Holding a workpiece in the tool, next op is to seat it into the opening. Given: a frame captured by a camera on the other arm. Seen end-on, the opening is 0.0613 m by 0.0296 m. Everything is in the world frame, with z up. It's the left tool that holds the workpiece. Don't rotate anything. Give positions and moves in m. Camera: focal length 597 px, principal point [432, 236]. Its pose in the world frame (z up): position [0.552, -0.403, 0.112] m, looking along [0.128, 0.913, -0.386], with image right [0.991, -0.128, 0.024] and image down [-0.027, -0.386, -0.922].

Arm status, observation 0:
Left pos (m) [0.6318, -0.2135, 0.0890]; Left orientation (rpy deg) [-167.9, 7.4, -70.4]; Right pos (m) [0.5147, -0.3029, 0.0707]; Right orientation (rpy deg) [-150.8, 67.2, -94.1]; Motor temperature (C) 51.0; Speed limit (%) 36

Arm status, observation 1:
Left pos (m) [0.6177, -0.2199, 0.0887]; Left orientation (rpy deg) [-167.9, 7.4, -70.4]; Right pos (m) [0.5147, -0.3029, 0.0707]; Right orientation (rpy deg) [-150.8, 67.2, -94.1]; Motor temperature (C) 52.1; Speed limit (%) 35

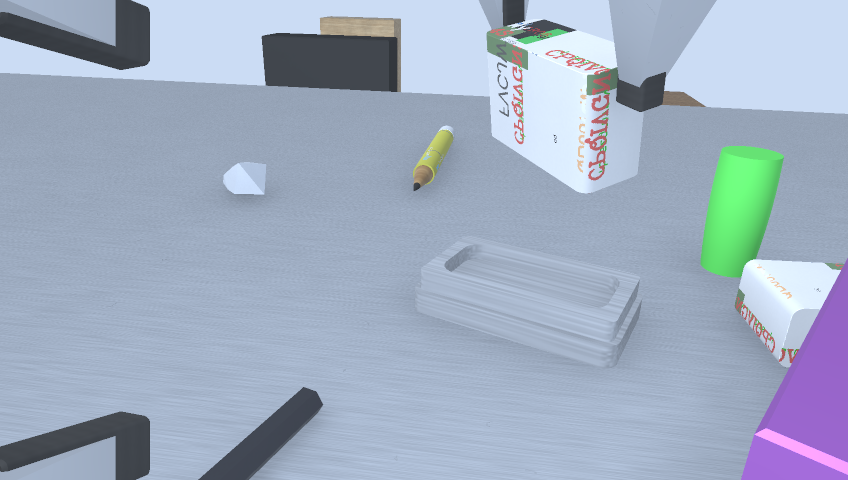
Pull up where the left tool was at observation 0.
[0.6318, -0.2135, 0.0890]
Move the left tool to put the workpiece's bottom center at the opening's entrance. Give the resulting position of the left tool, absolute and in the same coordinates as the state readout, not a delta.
[0.6129, -0.2168, 0.0425]
